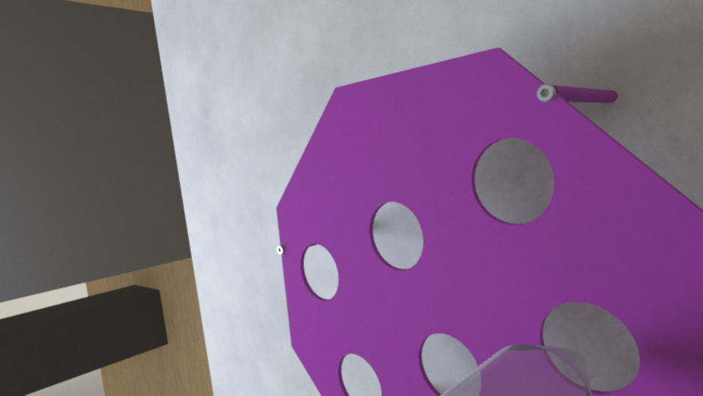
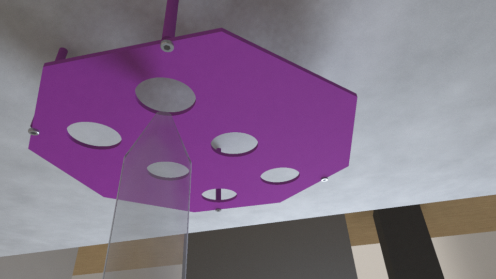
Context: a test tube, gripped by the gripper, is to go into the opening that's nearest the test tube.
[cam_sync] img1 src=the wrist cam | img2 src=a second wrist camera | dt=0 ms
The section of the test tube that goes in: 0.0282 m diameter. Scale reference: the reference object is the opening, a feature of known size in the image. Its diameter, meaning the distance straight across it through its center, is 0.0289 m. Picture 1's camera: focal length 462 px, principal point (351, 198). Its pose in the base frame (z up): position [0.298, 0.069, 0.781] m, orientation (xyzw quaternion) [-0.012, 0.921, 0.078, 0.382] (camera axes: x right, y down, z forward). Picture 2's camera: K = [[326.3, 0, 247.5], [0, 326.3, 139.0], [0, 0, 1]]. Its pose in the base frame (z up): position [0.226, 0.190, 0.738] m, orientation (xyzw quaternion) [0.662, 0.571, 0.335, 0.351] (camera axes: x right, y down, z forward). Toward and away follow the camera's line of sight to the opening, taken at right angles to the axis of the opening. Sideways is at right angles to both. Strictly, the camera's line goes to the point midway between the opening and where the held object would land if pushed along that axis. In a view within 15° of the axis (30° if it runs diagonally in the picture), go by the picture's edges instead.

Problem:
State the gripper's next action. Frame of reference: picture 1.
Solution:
It's lined up and straight, so push it straight in.
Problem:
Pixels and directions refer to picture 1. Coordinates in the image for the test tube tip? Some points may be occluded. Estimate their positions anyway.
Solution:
(573, 360)
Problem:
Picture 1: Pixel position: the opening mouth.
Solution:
(586, 347)
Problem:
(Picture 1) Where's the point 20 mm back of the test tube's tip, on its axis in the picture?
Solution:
(545, 389)
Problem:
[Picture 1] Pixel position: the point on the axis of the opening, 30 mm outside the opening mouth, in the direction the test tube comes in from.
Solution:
(546, 388)
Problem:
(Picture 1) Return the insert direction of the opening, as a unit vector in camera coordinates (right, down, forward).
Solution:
[0.71, -0.13, 0.70]
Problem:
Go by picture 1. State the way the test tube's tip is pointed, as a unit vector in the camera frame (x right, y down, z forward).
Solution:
[0.71, -0.14, 0.69]
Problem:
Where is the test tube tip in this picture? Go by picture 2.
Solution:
(163, 115)
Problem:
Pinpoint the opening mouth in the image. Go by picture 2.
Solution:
(165, 98)
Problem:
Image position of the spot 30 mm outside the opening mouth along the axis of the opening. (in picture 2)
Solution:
(159, 151)
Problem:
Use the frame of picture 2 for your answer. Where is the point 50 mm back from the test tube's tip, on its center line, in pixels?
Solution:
(151, 220)
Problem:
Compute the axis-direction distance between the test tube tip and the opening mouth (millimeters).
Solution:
10.4 mm
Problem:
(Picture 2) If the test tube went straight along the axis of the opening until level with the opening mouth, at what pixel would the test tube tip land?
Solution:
(165, 98)
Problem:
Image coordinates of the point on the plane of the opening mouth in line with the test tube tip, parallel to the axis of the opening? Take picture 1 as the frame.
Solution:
(585, 347)
